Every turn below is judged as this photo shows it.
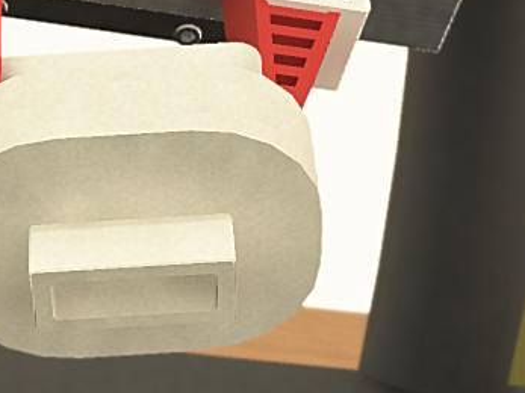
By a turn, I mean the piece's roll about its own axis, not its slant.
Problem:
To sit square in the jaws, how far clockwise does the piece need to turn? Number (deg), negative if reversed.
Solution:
15.2
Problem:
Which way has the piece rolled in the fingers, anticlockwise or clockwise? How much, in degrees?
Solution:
Anticlockwise, 15.2°
